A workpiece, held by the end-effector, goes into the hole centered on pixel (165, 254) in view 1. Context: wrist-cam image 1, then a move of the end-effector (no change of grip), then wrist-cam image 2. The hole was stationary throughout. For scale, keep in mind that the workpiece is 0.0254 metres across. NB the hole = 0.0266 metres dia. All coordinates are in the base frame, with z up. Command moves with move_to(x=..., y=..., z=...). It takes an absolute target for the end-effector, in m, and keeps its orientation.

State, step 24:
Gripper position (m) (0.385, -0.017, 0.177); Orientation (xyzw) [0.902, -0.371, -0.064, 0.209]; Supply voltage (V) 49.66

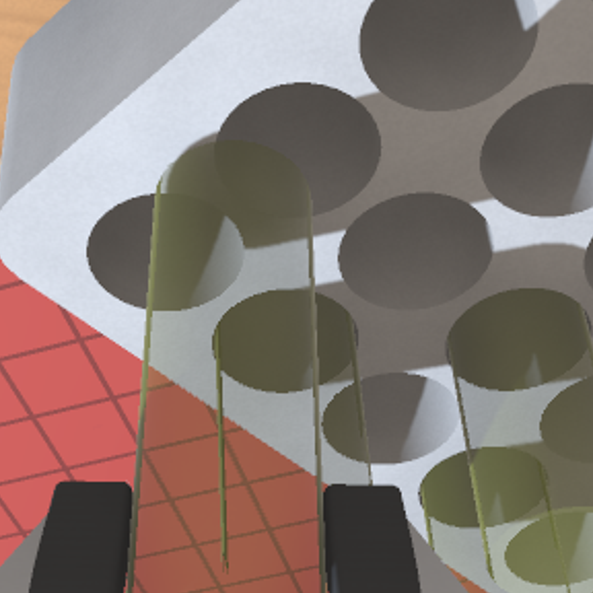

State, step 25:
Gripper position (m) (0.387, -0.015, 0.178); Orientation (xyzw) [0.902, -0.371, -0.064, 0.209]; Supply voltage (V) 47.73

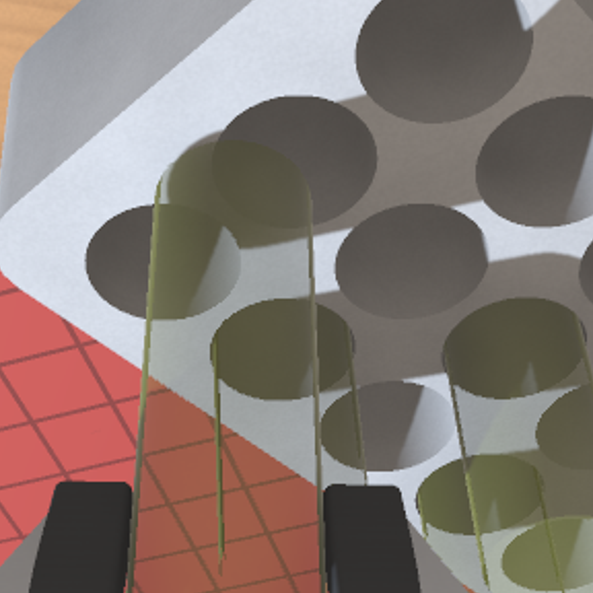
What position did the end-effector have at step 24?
(0.385, -0.017, 0.177)

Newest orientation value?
[0.902, -0.371, -0.064, 0.209]
